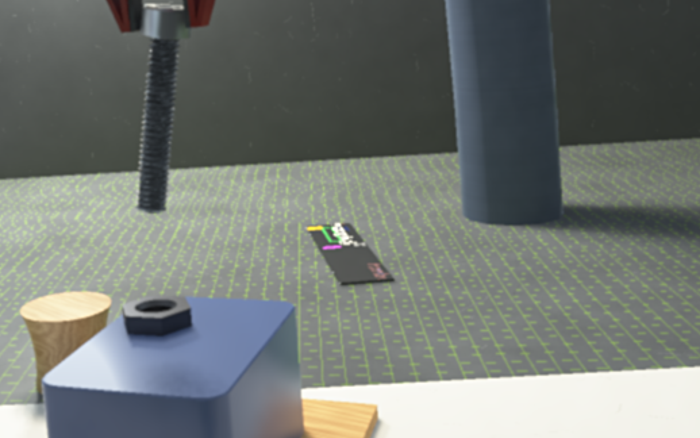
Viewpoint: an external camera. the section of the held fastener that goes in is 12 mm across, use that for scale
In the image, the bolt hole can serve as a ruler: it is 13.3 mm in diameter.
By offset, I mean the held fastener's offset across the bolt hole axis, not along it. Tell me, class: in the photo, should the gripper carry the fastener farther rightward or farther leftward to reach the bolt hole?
It should carry it farther leftward.

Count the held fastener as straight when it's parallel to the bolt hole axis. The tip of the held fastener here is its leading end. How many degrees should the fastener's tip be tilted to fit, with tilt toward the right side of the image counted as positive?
9°

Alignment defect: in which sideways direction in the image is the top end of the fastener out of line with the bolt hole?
Right

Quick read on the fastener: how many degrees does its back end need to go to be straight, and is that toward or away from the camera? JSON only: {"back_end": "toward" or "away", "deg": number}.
{"back_end": "away", "deg": 4}

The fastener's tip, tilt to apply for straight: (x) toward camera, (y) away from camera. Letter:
x

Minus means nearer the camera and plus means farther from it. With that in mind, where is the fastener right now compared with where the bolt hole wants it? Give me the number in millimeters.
-15.0 mm
